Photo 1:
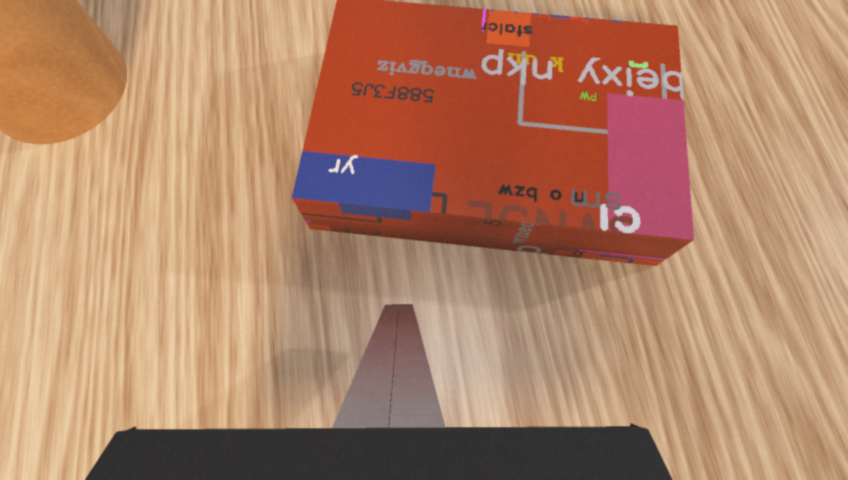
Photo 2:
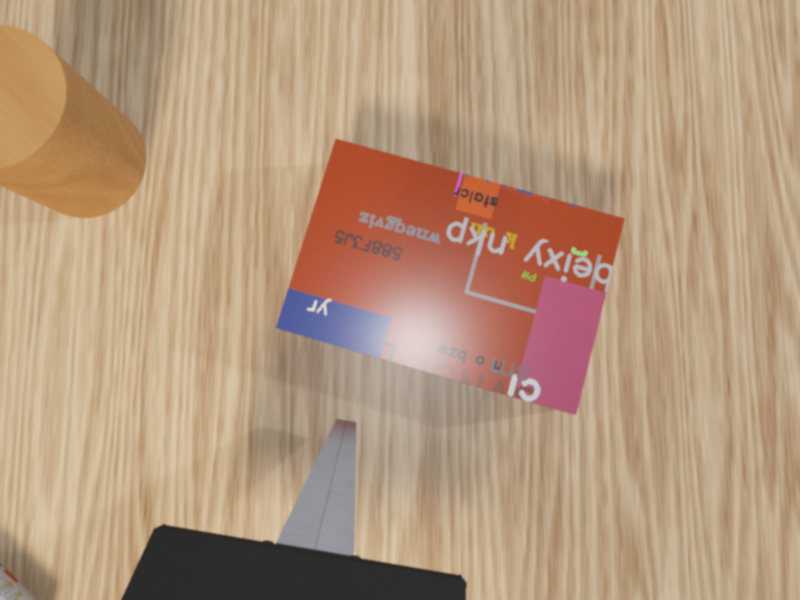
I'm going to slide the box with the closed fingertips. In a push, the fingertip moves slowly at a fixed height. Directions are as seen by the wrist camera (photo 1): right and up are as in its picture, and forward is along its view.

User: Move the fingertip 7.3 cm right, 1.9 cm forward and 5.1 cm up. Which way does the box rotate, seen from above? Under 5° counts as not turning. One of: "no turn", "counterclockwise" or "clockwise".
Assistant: counterclockwise

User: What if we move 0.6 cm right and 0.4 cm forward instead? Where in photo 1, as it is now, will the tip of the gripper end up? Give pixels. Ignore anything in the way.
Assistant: [414, 313]

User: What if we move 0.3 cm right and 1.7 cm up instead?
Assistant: [406, 271]

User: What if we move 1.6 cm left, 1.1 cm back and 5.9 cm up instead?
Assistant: [352, 156]

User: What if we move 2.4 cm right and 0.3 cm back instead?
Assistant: [464, 316]

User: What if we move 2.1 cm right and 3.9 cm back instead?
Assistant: [462, 334]
